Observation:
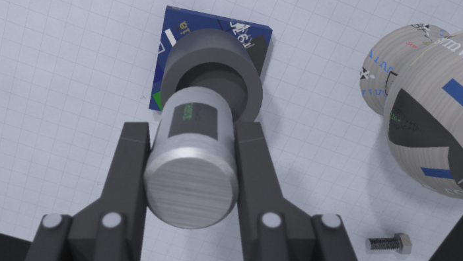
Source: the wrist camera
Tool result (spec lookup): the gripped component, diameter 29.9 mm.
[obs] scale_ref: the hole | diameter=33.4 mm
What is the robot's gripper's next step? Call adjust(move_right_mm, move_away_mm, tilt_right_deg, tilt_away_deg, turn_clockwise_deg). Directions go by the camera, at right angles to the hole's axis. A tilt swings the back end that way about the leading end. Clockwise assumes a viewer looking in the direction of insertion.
adjust(7.0, -3.8, 3, 0, 0)
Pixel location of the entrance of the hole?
(211, 97)
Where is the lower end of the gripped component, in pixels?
(197, 117)
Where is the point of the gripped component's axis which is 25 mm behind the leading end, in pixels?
(194, 145)
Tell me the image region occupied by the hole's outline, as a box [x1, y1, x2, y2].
[174, 62, 247, 130]
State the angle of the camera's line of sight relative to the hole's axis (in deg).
21.2 deg
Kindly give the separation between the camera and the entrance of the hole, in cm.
18.5 cm
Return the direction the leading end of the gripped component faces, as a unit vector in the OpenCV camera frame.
[0.05, -0.39, 0.92]
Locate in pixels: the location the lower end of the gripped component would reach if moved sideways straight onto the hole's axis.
(212, 108)
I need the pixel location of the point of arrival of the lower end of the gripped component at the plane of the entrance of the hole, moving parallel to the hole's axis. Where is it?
(196, 106)
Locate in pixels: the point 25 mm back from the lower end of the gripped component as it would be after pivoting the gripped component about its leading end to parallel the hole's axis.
(197, 144)
